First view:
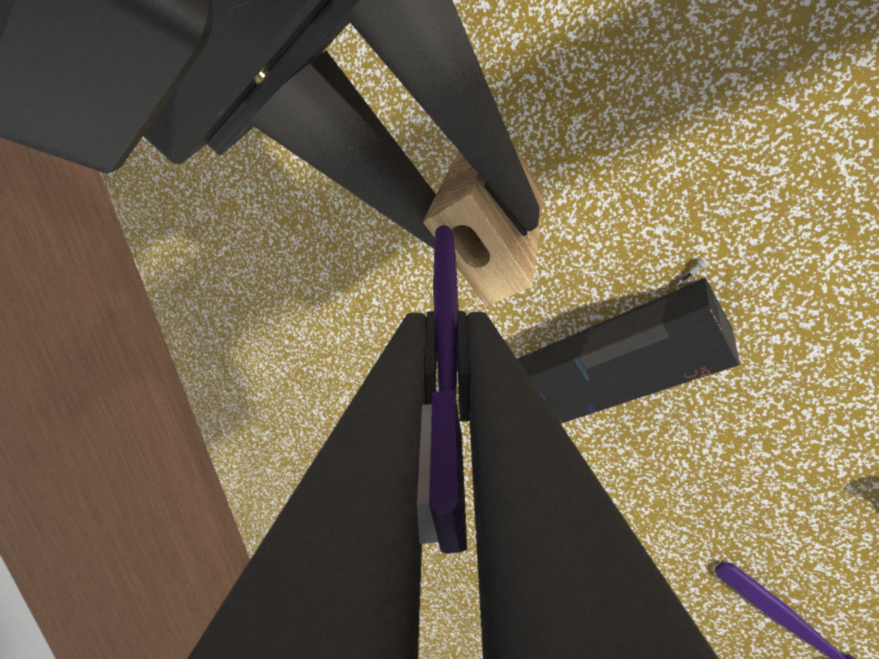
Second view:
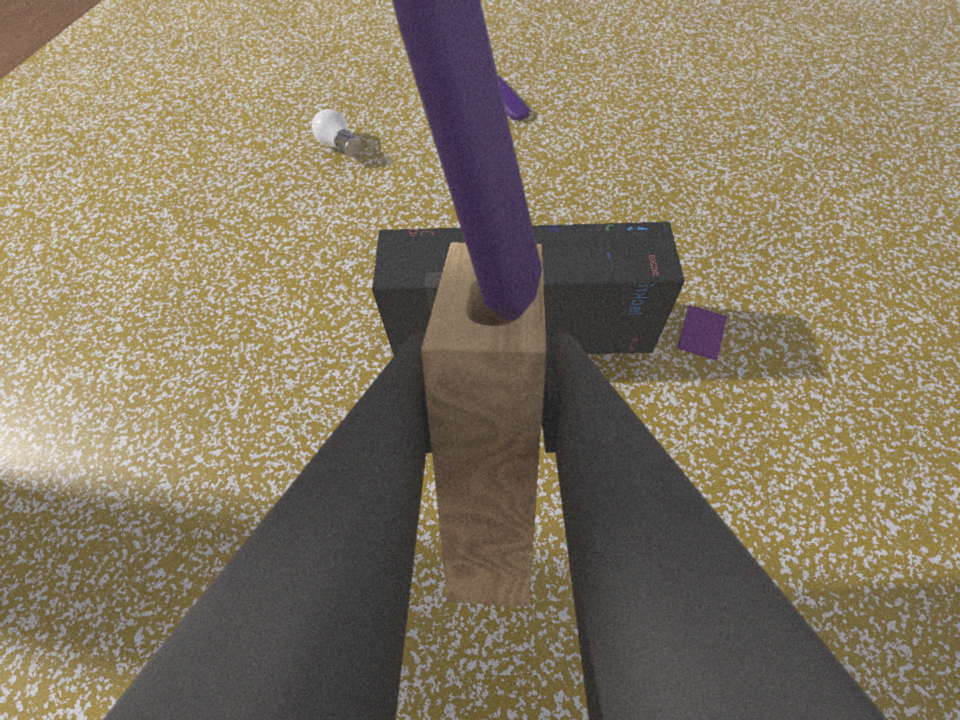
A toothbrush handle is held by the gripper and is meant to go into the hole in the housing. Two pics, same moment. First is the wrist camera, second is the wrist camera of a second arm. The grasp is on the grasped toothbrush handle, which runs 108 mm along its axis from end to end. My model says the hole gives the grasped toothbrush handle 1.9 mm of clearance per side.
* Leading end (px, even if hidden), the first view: [445, 240]
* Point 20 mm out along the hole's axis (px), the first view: [458, 281]
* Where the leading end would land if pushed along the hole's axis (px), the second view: [519, 321]
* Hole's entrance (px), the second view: [494, 299]
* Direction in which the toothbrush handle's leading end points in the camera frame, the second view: [0.27, 0.79, 0.55]
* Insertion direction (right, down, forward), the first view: [0.21, -0.64, 0.74]
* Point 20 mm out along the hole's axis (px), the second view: [494, 184]
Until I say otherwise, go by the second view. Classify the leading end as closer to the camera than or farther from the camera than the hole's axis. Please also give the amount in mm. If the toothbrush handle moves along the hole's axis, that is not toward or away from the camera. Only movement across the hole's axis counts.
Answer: Closer, 7.2 mm
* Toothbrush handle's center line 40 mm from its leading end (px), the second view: [443, 23]
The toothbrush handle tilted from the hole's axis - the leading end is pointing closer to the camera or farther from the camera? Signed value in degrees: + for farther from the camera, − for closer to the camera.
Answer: -1
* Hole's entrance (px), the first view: [469, 247]
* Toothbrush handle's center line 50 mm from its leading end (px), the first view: [446, 320]
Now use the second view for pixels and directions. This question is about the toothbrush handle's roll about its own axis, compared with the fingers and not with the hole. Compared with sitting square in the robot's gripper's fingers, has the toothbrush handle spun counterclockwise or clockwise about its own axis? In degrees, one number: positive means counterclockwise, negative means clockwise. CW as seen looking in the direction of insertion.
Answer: 8
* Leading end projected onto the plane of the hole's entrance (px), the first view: [447, 236]
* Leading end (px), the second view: [519, 306]
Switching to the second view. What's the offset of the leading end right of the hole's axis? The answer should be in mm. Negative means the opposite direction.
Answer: 4.2
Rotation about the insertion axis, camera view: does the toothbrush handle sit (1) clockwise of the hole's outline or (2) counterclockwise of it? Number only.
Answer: 1
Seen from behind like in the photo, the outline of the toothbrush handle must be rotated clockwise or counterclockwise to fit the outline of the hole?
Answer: counterclockwise
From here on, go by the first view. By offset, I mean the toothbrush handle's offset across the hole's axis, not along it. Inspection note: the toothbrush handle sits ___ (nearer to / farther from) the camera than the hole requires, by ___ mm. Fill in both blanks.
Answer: Nearer to, 0.9 mm
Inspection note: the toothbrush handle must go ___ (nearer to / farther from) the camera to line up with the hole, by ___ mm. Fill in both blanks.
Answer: Farther from, 0.9 mm
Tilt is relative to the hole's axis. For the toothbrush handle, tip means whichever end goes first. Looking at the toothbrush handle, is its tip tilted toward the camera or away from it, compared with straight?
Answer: away
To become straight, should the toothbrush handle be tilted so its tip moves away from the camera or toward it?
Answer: It should be tilted so its tip moves toward the camera.
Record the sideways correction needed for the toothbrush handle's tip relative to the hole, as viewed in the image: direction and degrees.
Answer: Right, 9°
